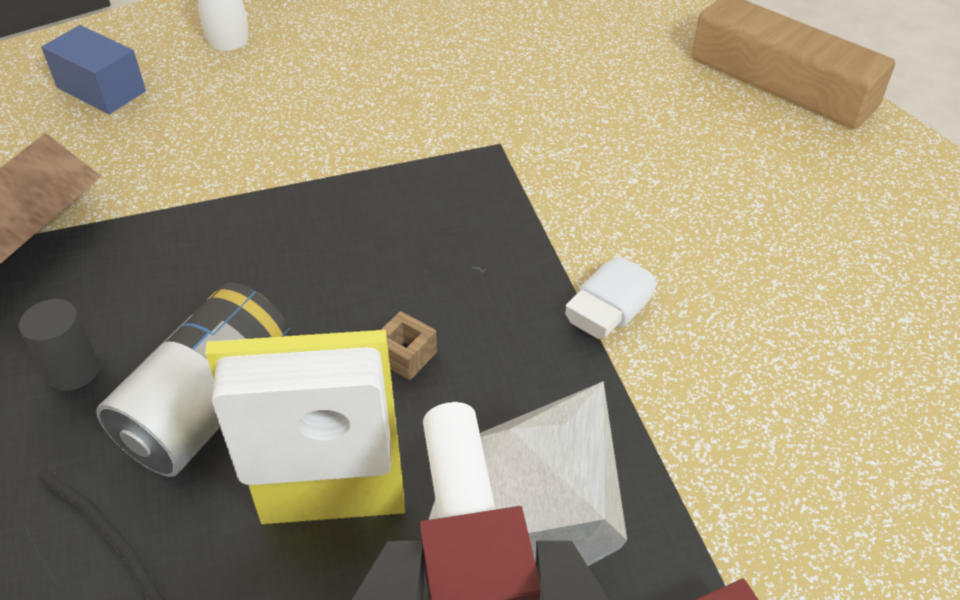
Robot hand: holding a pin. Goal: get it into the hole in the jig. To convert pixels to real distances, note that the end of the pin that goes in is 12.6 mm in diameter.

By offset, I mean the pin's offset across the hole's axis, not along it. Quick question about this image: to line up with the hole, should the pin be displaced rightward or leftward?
It should be displaced leftward.
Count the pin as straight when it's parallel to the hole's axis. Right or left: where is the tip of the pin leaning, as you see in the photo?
left
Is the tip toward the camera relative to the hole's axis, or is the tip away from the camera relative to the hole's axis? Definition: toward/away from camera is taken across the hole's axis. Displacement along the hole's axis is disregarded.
Toward
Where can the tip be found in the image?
[449, 418]
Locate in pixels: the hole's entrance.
[324, 425]
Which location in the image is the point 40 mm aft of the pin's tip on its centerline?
[477, 571]
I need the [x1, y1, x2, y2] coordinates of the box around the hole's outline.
[297, 409, 350, 440]
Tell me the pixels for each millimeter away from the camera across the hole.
2.2
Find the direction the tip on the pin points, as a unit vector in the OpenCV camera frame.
[-0.17, -0.73, 0.66]
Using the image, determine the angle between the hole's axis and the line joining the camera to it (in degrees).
54°
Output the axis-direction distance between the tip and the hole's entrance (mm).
14.1 mm
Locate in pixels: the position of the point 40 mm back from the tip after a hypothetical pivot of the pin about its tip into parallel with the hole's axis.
[461, 572]
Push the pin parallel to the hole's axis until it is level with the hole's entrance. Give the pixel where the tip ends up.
[445, 372]
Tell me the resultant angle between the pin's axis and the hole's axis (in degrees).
5°
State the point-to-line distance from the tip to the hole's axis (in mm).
37.4 mm
